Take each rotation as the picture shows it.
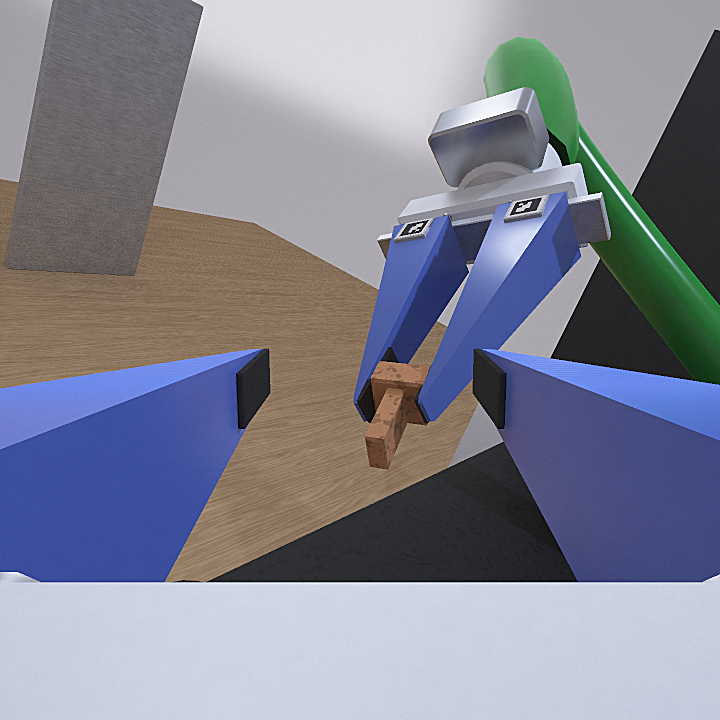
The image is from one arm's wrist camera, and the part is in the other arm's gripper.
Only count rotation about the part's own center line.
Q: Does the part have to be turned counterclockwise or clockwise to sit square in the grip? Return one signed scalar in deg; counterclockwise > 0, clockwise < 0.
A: 15
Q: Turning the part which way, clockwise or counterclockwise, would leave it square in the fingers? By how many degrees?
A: counterclockwise, 15°
